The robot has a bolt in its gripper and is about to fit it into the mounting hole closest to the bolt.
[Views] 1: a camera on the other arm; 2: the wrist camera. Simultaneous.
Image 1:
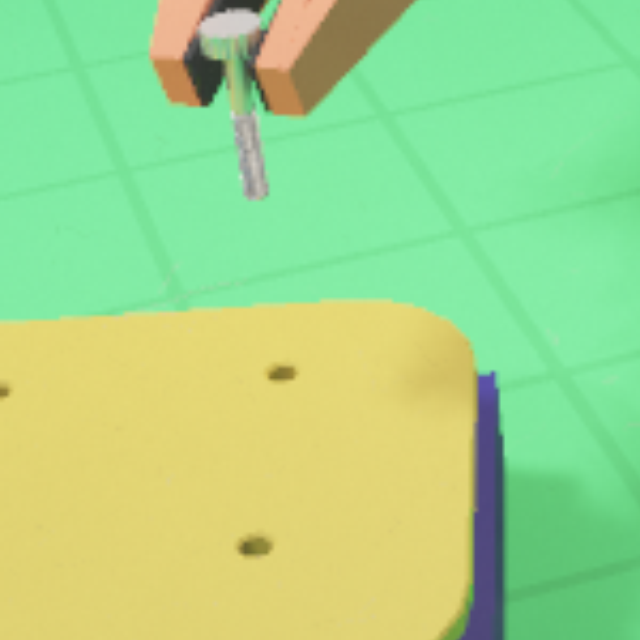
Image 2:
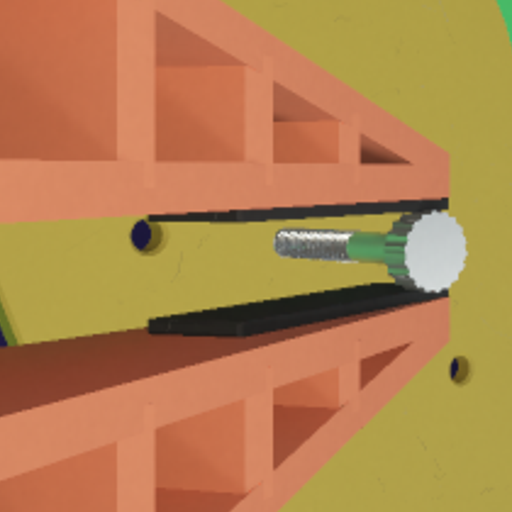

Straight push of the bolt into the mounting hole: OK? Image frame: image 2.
Yes. It's lined up and straight, so slide it straight in.
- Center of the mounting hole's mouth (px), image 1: (282, 371)
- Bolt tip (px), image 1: (256, 195)
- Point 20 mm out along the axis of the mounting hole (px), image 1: (261, 226)
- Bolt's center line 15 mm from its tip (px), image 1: (238, 77)
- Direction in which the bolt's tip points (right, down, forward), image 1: [0.08, 0.86, 0.51]
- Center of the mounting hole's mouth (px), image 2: (149, 235)
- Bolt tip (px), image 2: (285, 242)
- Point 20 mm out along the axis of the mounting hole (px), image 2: (260, 241)
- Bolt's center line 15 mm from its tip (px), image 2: (387, 248)
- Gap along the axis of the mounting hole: 24.1 mm
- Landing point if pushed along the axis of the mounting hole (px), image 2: (148, 235)
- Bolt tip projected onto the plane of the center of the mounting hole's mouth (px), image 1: (282, 371)
